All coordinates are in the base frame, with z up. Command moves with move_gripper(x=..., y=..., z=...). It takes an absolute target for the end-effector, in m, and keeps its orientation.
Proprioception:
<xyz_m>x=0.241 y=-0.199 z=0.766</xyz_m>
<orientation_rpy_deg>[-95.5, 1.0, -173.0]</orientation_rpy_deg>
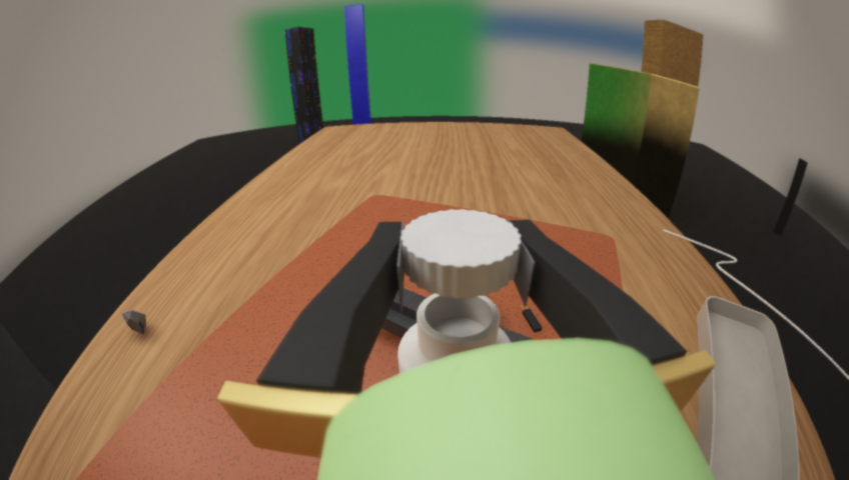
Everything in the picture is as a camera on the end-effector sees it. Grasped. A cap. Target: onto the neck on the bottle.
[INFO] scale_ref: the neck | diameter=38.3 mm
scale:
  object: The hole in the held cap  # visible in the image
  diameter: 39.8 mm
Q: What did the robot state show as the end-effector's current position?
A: x=0.241 y=-0.199 z=0.766
